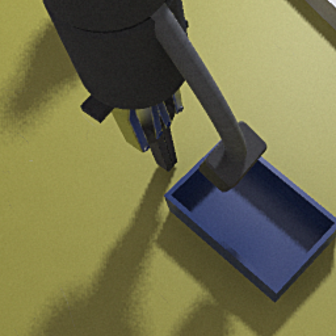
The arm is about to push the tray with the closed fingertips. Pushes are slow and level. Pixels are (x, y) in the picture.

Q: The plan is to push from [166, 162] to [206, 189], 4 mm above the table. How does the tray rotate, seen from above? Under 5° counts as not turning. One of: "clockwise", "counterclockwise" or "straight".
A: straight
